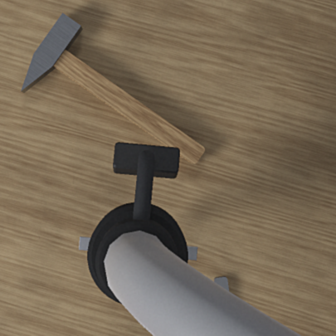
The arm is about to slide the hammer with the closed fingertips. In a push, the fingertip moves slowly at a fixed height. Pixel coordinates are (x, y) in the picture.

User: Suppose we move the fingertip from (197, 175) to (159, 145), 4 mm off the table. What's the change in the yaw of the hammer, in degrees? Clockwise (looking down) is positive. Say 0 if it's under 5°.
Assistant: 0
